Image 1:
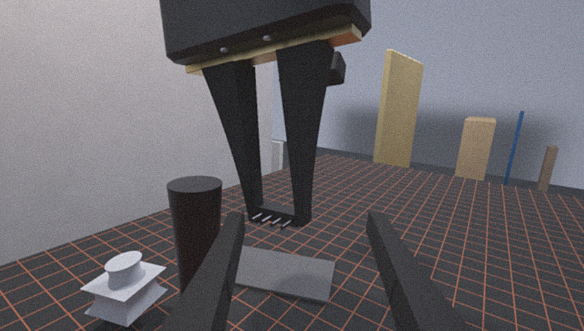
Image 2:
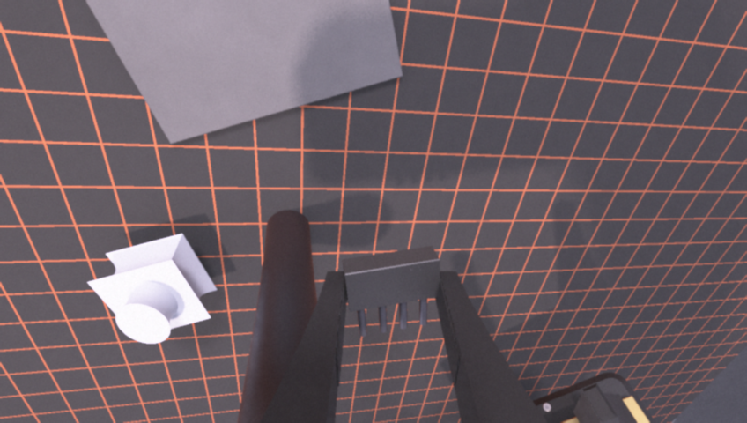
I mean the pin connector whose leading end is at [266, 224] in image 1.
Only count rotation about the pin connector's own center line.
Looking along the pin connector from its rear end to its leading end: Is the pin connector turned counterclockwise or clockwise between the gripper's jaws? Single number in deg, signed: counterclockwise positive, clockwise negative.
10
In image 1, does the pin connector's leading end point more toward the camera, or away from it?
toward
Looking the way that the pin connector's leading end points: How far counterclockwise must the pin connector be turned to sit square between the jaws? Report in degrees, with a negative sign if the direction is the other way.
-10
